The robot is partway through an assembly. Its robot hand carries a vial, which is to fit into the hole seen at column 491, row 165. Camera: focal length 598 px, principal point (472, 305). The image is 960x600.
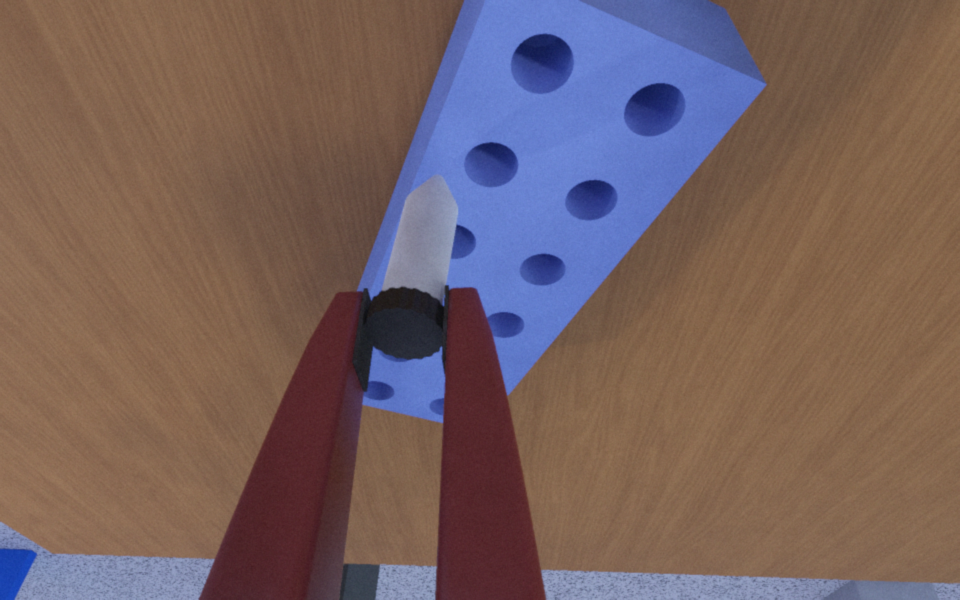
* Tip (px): (437, 179)
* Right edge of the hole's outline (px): (518, 167)
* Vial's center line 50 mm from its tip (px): (410, 304)
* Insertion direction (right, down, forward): [0.04, -0.76, 0.65]
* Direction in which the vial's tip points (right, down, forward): [0.09, -0.74, 0.67]
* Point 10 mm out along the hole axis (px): (490, 186)
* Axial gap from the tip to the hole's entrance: 4.0 mm
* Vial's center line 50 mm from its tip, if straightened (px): (422, 307)
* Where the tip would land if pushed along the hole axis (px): (438, 171)
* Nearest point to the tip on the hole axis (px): (490, 173)
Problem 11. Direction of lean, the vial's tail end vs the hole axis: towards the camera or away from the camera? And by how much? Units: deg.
Towards, 0.9°
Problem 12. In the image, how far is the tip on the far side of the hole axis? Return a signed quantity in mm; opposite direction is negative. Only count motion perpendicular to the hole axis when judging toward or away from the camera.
3.7
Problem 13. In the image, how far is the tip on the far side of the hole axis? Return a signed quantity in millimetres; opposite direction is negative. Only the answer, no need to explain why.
3.7
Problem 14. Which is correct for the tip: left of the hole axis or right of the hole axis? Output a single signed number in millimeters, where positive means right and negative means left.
-15.5
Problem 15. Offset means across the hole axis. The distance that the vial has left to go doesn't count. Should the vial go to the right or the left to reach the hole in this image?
The right
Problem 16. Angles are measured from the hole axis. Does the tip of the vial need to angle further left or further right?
Further left
